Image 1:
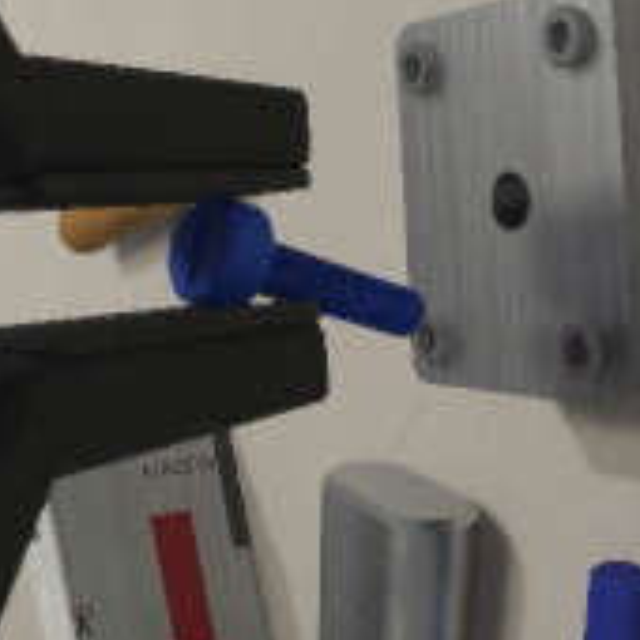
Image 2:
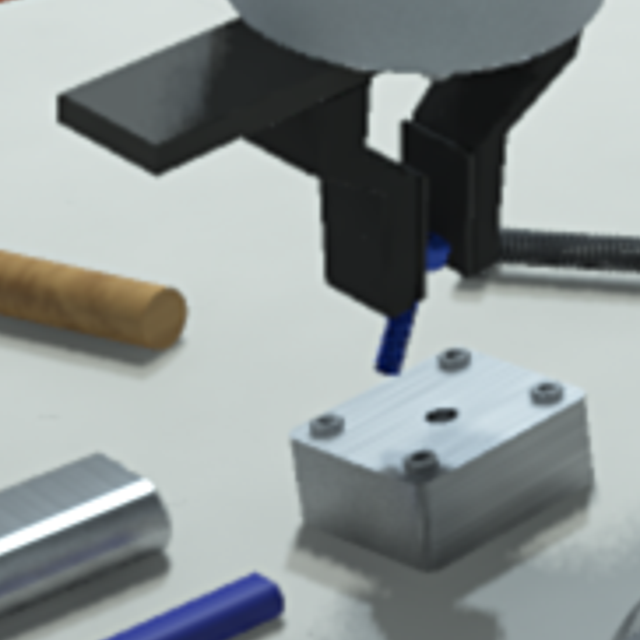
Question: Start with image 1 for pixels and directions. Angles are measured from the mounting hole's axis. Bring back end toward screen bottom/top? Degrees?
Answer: Toward screen bottom, 18°

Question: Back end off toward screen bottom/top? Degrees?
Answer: Toward screen top, 18°

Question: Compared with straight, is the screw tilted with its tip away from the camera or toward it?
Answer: It's tilted with its tip away from the camera.

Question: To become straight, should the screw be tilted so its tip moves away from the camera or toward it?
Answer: It should be tilted so its tip moves toward the camera.

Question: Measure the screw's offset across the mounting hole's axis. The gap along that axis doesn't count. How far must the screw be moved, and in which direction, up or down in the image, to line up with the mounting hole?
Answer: 10.4 mm up

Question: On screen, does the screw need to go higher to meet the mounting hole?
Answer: Yes

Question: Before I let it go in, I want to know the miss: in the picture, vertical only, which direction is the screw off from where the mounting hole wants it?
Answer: Down
